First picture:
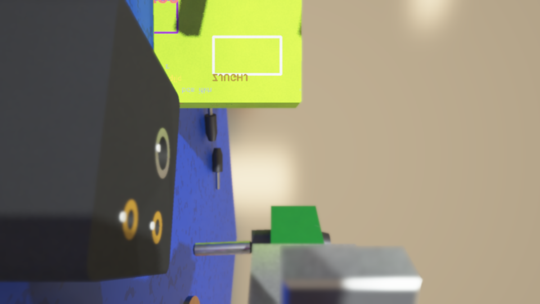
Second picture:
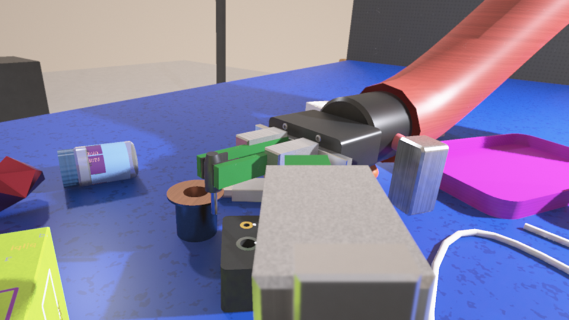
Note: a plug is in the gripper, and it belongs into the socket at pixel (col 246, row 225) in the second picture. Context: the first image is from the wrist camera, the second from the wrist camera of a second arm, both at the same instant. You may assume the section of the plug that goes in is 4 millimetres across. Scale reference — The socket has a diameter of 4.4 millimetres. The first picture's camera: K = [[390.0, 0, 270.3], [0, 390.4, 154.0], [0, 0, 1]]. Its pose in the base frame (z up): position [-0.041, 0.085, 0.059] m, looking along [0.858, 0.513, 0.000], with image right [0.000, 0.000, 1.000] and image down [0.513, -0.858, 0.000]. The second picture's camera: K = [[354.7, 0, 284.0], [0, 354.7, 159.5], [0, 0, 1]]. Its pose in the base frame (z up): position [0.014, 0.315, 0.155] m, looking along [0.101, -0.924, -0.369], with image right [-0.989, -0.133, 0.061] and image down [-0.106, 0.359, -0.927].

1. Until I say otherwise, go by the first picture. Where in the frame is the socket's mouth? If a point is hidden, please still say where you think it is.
(157,227)

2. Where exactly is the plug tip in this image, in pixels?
(193,249)

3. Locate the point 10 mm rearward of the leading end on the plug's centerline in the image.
(226,248)

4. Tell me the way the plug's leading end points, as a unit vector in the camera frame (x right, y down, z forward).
[-1.00, 0.03, -0.03]

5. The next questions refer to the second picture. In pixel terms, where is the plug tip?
(214,213)

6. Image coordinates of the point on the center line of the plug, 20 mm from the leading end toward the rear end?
(213,186)

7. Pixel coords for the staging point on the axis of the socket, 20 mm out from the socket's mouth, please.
(247,197)

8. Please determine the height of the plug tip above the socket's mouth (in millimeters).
5.9

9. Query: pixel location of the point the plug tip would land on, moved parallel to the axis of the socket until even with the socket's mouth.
(214,221)

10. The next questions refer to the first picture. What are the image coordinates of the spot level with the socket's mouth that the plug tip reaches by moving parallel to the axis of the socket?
(174,249)

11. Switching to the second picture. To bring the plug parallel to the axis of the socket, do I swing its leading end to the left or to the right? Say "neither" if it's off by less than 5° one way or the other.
neither

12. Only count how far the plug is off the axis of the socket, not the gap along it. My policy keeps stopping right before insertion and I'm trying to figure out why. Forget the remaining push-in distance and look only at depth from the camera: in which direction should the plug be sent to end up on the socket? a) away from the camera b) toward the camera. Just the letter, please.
b

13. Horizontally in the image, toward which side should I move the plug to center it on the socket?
The right.

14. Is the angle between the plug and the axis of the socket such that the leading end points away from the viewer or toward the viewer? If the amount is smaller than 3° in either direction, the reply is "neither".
neither

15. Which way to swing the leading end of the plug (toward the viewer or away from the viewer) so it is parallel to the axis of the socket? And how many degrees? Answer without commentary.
2° toward

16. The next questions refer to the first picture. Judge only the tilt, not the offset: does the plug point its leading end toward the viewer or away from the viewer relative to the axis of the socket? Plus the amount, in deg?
1° toward
